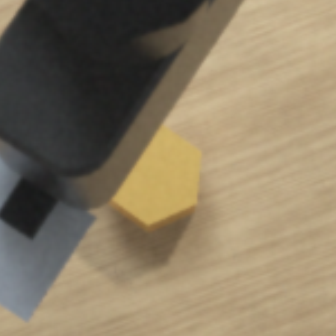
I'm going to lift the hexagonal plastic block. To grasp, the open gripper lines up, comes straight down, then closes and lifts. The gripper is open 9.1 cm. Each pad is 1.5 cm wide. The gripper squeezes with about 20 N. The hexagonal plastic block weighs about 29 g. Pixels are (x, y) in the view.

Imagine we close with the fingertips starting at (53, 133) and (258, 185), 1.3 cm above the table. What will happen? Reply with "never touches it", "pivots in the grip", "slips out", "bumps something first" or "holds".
holds
